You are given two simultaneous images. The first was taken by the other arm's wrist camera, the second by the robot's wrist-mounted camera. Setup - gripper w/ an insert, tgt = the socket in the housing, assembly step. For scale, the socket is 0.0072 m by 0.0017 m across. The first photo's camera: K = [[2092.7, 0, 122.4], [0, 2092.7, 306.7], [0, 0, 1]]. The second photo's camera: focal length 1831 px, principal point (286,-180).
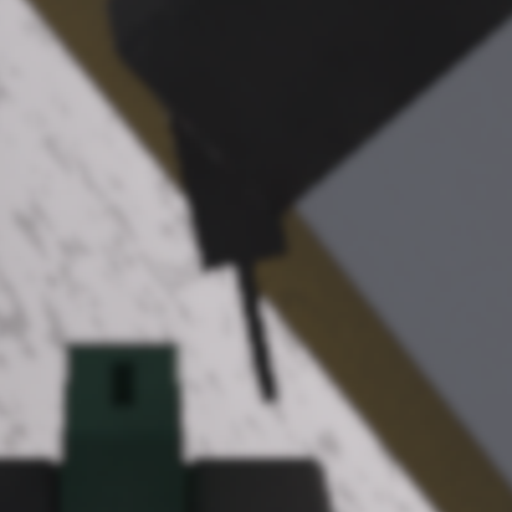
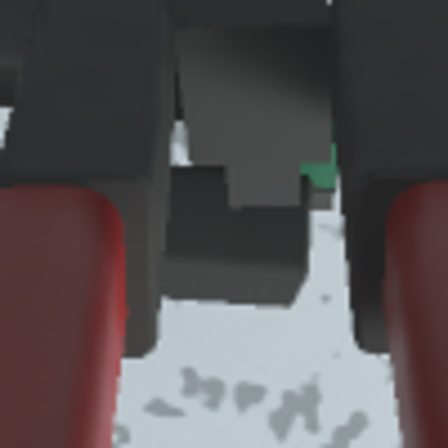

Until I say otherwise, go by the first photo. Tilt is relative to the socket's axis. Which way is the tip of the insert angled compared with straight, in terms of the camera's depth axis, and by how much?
Away from the camera, 3.1°
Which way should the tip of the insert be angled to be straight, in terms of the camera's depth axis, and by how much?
Toward the camera, 3.1°
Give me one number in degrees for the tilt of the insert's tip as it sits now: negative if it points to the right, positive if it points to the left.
-11.4°
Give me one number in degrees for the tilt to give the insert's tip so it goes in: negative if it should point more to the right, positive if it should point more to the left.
+11.4°
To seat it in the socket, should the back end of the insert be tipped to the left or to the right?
right
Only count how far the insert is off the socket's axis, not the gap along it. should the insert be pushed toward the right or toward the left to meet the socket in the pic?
toward the left
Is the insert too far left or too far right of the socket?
right
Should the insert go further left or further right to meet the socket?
left
